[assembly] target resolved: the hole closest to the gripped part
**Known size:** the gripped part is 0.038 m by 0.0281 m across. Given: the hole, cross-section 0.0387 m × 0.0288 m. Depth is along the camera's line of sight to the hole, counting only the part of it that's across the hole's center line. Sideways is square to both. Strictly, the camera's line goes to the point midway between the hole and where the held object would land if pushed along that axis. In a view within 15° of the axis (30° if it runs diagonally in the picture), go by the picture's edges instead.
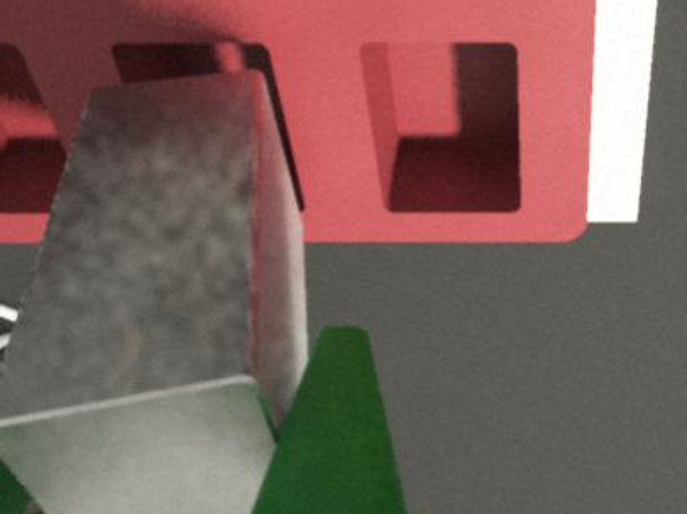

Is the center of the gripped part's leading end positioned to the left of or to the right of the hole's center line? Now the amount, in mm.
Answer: 1.6 mm right
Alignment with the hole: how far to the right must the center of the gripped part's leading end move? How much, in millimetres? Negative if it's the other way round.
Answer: -1.6
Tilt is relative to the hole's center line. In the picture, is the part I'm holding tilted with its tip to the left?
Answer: Yes
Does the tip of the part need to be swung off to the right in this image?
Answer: Yes.
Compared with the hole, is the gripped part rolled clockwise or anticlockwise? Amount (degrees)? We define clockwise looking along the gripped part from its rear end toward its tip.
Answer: 0°
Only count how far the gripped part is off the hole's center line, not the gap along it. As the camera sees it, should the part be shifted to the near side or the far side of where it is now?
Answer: the far side
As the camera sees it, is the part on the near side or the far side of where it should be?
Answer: the near side
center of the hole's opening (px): (215, 134)
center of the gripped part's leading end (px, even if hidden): (206, 166)
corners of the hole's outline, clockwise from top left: (107, 43), (267, 42), (307, 213), (170, 213)
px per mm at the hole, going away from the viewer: 4.0
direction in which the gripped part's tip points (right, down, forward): [-0.24, -0.64, 0.73]
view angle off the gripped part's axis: 37°
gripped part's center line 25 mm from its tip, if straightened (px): (154, 254)
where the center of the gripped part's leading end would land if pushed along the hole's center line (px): (225, 134)
